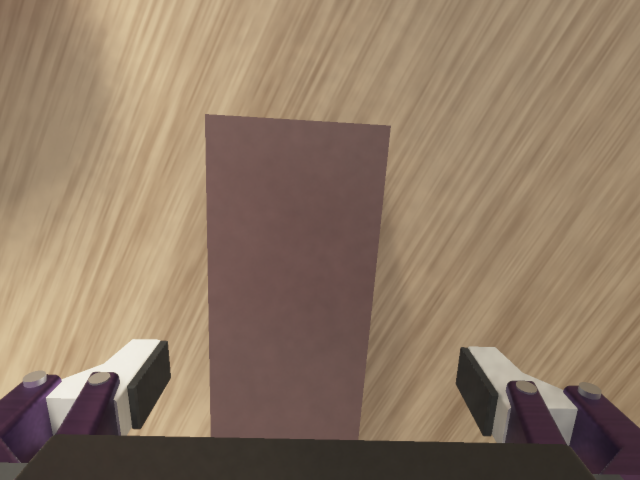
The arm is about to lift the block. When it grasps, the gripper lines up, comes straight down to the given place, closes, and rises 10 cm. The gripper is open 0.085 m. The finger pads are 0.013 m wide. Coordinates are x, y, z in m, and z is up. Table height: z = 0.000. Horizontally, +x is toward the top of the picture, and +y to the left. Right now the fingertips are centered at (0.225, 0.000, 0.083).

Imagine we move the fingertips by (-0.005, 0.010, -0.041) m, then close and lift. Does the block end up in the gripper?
Yes

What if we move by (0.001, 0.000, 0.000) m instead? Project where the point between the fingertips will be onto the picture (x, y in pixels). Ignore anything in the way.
(314, 359)

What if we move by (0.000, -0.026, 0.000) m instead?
(400, 362)

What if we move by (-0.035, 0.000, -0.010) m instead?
(314, 434)

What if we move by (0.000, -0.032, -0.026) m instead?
(403, 321)

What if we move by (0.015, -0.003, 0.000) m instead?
(324, 315)

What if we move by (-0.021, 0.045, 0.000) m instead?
(169, 422)

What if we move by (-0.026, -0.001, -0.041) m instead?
(317, 362)
